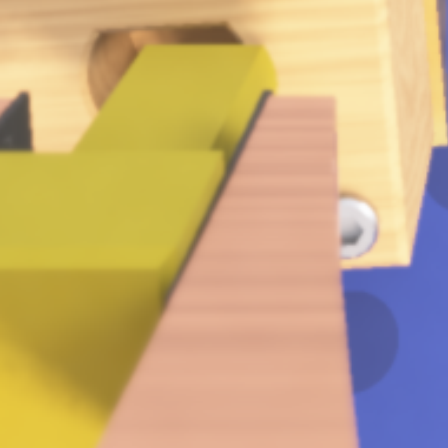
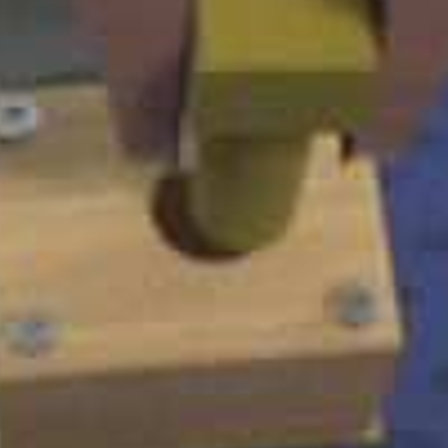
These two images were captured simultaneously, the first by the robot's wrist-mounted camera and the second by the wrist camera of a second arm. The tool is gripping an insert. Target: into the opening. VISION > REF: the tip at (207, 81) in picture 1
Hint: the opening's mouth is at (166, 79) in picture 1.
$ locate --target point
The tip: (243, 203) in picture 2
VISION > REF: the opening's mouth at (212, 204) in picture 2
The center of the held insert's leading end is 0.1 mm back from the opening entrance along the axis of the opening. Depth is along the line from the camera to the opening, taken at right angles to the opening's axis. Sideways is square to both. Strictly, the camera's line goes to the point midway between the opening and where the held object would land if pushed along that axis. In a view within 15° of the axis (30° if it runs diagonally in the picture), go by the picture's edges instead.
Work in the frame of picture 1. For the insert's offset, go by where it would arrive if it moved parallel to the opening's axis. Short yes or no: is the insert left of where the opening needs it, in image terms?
No

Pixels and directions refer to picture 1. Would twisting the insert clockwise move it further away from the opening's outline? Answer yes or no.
Yes

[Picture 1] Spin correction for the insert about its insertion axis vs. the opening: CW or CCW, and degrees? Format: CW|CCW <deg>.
CCW 3
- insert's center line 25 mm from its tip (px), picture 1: (140, 200)
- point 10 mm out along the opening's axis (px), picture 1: (139, 122)
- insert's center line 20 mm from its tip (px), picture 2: (256, 129)
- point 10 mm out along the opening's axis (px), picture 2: (216, 168)
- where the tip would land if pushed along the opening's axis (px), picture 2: (243, 204)
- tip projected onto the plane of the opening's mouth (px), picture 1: (208, 80)
